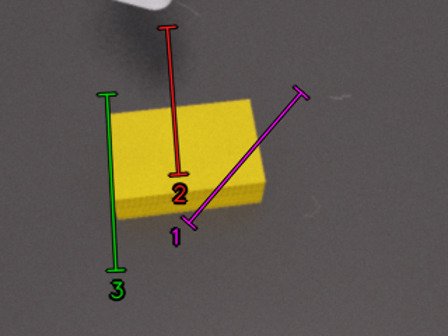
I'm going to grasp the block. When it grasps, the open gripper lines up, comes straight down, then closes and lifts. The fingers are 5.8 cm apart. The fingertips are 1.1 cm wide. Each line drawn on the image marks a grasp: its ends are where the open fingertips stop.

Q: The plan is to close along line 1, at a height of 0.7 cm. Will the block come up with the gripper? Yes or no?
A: No
